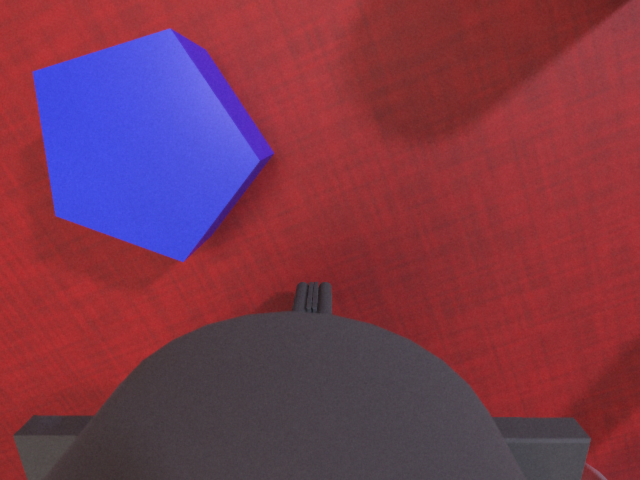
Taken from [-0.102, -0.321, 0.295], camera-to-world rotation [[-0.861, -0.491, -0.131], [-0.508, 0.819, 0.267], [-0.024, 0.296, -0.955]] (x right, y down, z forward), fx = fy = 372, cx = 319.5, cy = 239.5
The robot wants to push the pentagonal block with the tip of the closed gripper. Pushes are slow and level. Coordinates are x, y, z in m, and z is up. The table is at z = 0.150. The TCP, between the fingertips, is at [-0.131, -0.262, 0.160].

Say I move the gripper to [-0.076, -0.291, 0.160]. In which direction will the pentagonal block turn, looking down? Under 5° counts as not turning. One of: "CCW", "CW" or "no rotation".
CCW

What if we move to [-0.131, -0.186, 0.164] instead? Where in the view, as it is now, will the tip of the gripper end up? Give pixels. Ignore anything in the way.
[227, 435]

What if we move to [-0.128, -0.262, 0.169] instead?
[305, 303]
